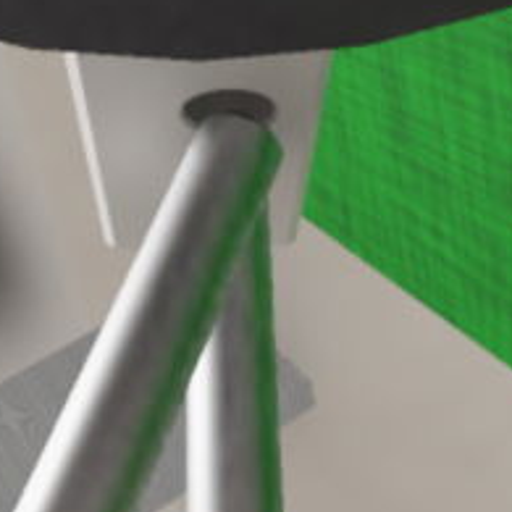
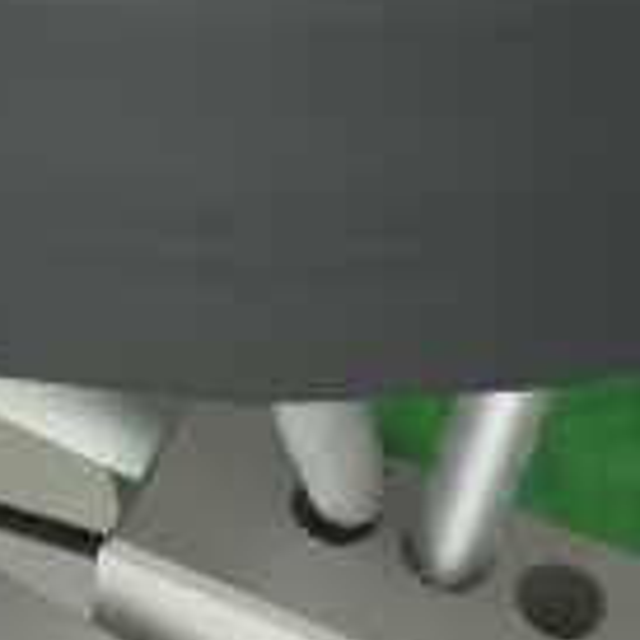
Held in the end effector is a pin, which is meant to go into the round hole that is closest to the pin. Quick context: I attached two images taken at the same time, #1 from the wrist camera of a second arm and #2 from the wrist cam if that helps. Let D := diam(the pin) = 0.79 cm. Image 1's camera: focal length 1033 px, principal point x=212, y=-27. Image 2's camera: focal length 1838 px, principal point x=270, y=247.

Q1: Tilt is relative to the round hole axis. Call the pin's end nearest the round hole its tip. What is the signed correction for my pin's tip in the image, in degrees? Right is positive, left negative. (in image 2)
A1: -8°

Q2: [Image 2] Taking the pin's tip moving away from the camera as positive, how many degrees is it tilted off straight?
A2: 22°

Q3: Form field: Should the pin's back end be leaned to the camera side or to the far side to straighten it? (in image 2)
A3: The back end should be leaned 22° to the far side.

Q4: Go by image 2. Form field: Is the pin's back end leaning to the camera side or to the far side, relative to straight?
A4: The back end leans 22° to the camera side.

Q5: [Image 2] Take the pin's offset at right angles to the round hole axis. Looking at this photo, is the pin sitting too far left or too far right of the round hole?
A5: It's sitting too far right.

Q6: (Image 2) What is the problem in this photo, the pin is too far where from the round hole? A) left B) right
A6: B

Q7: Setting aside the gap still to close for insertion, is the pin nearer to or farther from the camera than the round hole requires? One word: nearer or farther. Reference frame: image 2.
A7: farther

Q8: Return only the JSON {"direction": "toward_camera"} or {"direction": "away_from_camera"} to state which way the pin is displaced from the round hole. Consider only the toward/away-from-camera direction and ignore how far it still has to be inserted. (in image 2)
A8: {"direction": "away_from_camera"}

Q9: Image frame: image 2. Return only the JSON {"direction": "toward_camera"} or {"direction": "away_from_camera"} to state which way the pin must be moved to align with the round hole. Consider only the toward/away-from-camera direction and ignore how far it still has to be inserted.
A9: {"direction": "toward_camera"}
